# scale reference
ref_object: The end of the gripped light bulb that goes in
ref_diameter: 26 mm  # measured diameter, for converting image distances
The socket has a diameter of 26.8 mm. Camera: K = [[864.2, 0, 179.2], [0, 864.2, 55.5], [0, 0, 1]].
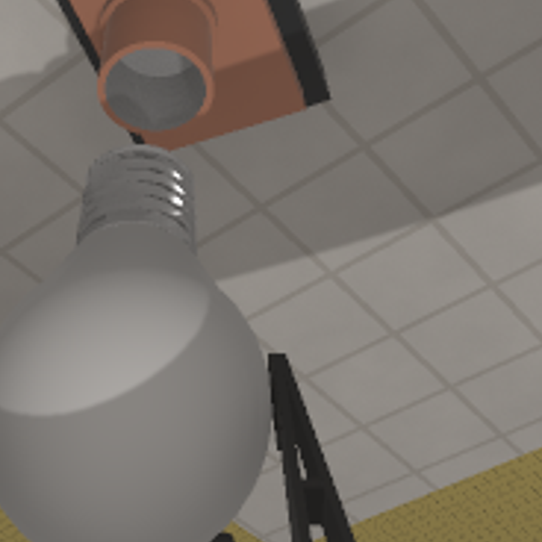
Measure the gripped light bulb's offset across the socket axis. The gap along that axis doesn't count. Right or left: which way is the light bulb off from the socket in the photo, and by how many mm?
Left, 2.2 mm
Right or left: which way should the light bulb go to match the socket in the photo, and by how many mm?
Right, 2.2 mm
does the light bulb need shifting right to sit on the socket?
yes
